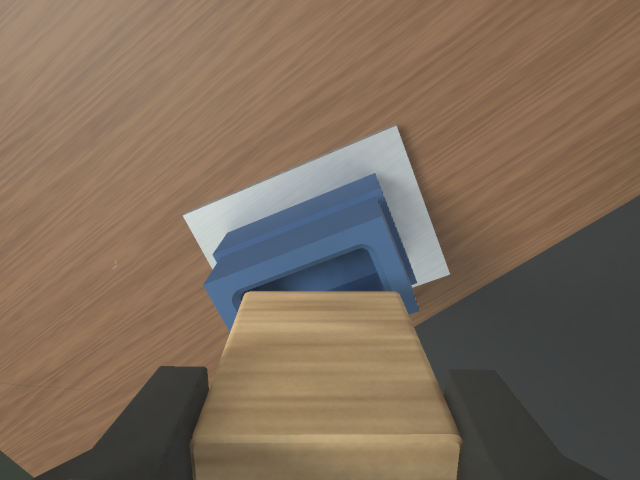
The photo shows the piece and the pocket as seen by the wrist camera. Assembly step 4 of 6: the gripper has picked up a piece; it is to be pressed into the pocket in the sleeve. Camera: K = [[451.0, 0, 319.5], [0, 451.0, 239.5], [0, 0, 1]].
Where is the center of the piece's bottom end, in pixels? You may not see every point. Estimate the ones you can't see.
(321, 318)
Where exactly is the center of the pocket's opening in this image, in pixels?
(311, 298)
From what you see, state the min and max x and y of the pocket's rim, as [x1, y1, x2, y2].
[236, 248, 387, 343]
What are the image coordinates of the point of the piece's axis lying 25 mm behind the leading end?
(323, 374)
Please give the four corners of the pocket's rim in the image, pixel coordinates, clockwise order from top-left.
(236, 297), (366, 248), (387, 298), (261, 343)
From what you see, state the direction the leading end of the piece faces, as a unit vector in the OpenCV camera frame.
[-0.01, -0.30, 0.95]
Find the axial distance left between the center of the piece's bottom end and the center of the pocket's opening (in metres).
0.0148 m
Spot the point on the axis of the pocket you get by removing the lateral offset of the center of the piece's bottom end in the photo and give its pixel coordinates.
(308, 325)
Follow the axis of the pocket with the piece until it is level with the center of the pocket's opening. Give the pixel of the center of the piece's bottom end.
(323, 292)
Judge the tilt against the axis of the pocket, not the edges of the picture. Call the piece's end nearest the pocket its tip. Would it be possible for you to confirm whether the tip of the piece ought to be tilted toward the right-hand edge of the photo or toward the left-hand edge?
It ought to be tilted toward the right-hand edge.
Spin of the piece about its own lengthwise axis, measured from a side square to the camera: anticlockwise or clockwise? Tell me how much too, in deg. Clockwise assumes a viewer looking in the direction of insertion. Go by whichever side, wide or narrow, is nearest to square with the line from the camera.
Clockwise, 2 degrees
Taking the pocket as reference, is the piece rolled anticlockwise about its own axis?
No
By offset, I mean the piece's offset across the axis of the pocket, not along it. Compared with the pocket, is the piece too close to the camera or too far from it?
Too close
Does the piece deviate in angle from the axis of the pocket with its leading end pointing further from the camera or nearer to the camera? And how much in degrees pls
Further, 4 degrees
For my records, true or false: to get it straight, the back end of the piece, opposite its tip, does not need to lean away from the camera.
False
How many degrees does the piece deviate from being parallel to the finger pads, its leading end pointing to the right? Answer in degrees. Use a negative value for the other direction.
-1
